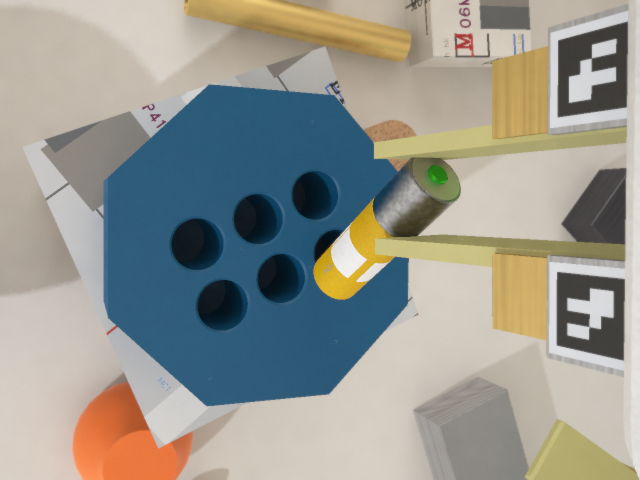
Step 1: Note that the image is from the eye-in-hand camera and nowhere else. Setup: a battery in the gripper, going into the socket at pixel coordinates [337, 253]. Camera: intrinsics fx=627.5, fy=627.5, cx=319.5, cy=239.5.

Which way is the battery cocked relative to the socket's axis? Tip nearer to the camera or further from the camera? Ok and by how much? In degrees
Nearer, 1.2 deg
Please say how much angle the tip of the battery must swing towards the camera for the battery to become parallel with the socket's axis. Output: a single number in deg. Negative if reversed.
-1.2
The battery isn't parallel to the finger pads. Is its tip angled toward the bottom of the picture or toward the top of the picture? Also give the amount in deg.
Down, 33.0 deg
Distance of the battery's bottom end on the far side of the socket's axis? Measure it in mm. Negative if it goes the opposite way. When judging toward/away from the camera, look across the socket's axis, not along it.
-4.6
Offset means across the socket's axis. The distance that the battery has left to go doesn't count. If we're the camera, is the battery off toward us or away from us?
toward us
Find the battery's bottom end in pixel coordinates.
x=335, y=277
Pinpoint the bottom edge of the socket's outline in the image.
x=332, y=277
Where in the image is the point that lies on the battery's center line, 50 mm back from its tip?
x=436, y=176
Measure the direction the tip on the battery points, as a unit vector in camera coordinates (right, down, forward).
[-0.44, 0.51, 0.74]
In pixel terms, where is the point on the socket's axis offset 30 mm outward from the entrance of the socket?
x=381, y=261
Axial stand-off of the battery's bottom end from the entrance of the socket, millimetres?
13.2 mm
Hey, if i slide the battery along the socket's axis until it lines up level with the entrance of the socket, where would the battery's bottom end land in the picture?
x=318, y=273
